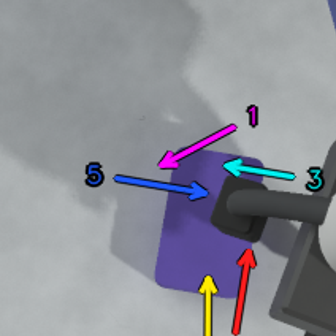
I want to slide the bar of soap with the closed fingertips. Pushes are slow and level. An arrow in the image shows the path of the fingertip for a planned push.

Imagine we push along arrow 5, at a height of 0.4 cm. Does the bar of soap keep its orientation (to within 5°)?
No.

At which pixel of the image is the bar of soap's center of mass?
(208, 223)

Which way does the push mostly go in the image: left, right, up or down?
right

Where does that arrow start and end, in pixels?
From (116, 178) to (204, 193)
